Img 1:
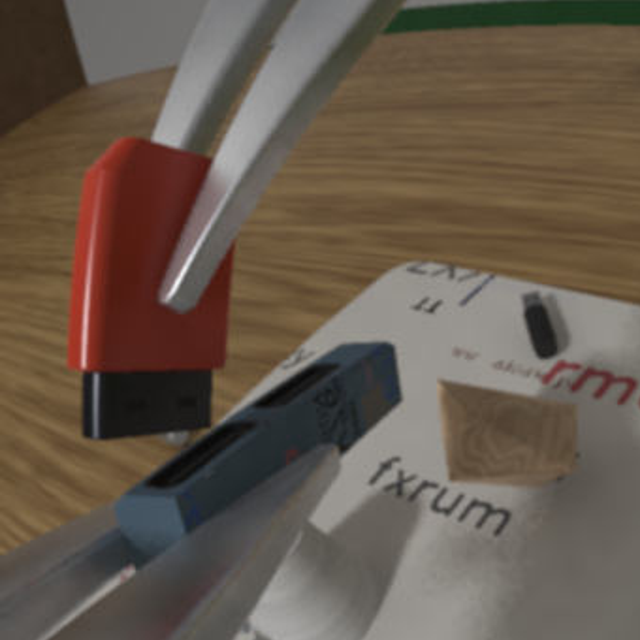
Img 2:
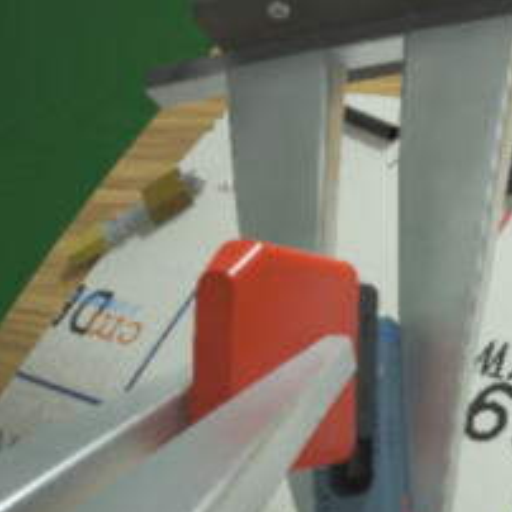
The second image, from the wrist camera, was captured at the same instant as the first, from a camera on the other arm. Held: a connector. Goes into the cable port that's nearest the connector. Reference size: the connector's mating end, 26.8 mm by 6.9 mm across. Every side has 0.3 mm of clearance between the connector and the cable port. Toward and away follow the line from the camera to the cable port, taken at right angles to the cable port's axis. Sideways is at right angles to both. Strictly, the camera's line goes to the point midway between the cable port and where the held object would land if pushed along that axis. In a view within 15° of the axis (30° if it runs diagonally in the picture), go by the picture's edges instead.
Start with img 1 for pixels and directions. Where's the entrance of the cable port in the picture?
[203, 451]
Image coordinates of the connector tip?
[149, 432]
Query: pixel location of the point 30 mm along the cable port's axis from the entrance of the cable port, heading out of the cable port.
[168, 281]
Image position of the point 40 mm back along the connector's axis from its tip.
[166, 190]
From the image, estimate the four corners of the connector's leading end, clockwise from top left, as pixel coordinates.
[77, 437], [192, 424], [216, 428], [99, 441]
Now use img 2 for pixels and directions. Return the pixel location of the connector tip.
[359, 361]
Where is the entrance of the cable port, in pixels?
[350, 416]
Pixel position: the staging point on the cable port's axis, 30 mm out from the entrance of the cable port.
[274, 364]
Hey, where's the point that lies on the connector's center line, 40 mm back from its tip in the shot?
[237, 359]
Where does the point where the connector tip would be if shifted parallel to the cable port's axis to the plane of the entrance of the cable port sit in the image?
[374, 373]
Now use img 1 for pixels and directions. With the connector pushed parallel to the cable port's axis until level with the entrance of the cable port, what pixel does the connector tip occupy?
[159, 469]
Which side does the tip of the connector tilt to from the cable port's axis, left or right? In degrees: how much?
Left, 15°
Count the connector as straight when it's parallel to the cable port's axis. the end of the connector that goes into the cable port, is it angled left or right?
left
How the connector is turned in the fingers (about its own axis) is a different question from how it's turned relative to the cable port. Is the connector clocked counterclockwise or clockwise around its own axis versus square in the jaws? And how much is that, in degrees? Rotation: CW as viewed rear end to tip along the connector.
Clockwise, 2°
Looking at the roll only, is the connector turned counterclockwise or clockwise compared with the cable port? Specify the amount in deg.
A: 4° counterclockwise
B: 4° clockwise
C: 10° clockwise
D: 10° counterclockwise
C
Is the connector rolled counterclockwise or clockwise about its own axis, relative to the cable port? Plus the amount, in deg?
Clockwise, 10°
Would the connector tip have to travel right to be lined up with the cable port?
Yes
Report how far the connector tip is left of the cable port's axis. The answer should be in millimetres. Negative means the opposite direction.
8.7
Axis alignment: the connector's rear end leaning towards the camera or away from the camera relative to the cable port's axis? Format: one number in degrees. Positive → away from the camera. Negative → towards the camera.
9
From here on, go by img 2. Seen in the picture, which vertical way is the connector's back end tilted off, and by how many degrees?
Down, 16°
